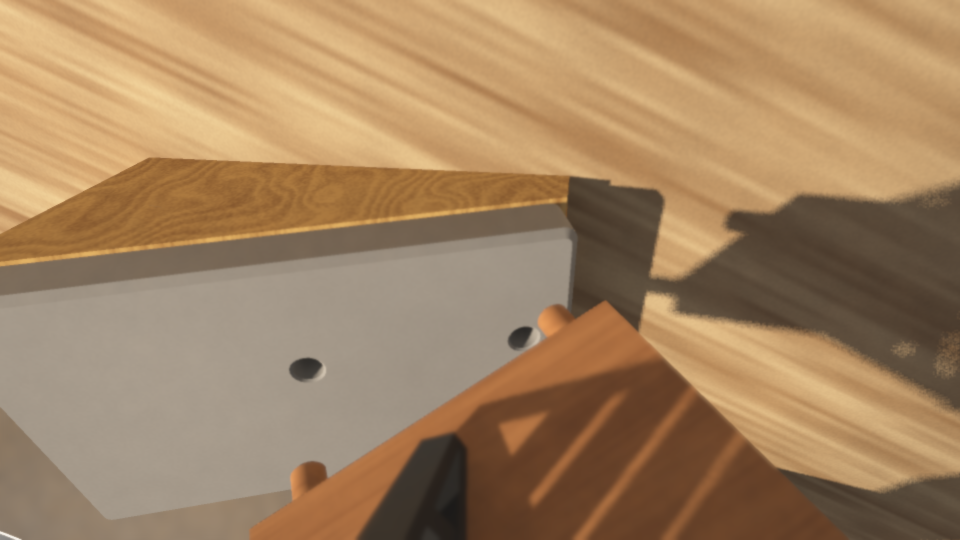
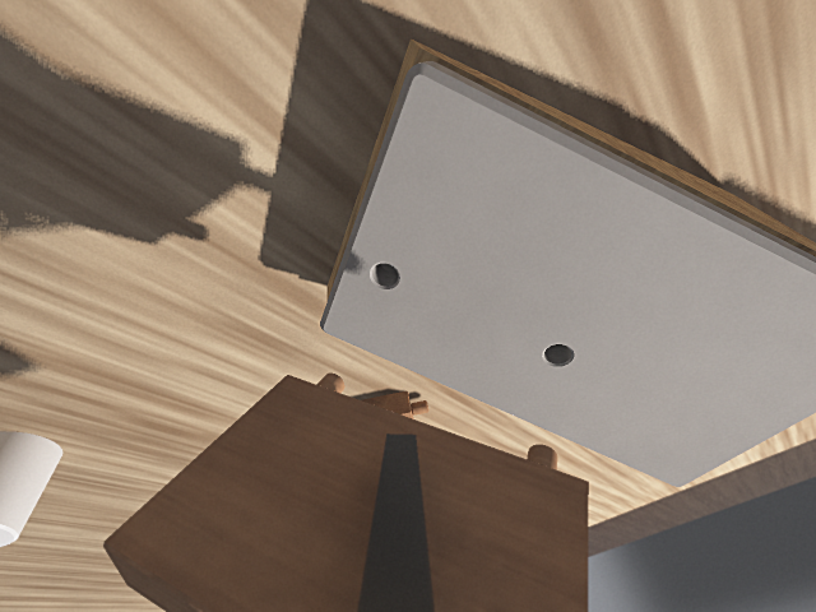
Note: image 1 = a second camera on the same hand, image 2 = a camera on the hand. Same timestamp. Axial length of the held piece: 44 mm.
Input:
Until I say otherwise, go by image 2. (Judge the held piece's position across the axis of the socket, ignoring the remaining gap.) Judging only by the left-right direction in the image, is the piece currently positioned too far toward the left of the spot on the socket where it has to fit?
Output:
Yes
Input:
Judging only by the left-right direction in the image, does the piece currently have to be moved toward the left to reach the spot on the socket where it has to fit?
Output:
No
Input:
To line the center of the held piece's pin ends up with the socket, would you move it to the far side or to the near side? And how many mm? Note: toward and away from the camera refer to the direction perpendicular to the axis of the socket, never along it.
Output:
10.5 mm to the near side
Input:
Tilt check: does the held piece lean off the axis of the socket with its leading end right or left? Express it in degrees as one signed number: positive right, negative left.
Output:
12.3
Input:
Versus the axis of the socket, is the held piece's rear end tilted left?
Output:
Yes
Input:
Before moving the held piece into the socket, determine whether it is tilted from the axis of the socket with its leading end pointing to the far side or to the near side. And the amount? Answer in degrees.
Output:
5.5° to the far side
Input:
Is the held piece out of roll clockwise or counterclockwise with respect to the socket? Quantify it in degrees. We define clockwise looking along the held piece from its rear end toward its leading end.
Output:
21.0° counterclockwise
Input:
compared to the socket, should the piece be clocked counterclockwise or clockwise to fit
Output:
clockwise
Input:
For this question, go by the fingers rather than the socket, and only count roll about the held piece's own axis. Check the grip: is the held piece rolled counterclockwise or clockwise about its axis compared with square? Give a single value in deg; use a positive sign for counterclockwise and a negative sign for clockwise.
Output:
1.4
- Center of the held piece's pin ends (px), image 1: (431, 391)
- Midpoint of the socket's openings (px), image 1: (418, 354)
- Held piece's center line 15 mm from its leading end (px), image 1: (466, 471)
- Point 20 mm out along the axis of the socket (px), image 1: (425, 435)
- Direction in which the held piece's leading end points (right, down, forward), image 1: [-0.39, -0.53, 0.76]
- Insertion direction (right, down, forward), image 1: [-0.16, -0.56, 0.81]
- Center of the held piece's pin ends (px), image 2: (430, 413)
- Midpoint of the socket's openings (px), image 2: (473, 316)
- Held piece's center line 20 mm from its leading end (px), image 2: (388, 496)
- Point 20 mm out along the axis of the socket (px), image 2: (468, 378)
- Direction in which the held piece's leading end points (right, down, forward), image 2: [0.39, -0.44, 0.81]
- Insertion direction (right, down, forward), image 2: [0.18, -0.56, 0.81]
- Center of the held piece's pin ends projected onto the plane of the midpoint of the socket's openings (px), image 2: (441, 347)
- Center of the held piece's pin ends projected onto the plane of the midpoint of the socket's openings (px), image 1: (422, 307)
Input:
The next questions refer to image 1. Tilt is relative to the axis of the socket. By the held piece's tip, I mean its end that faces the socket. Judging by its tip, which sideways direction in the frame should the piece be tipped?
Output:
Right
